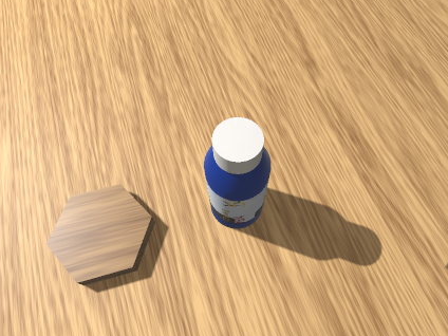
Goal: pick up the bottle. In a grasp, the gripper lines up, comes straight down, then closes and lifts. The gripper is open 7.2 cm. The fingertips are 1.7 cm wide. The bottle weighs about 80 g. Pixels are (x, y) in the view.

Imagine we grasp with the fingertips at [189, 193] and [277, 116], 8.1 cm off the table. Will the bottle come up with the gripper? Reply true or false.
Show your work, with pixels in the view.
Way in: clear.
The fingers overlap it by 1.7 cm from their tips.
Width at the pads: 2.8 cm
Once gripped, the pads press on it head-on.
Weight: about 80 g
Center of mass: [237, 180], 0.1 cm horizontally from the middle of where it's gripped
The pads can hold that.
Answer: true
